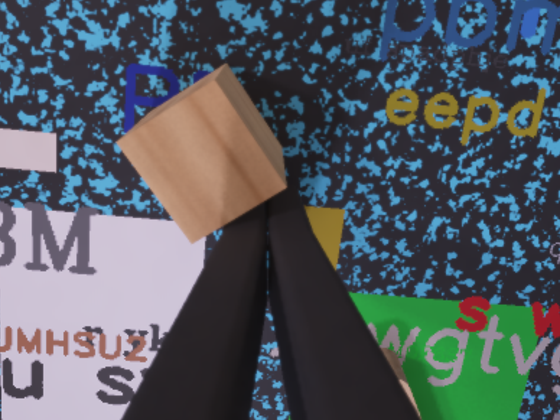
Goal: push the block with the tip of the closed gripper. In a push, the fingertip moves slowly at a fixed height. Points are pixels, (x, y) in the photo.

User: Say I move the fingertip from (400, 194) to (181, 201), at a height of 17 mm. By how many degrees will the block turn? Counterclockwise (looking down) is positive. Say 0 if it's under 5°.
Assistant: -56
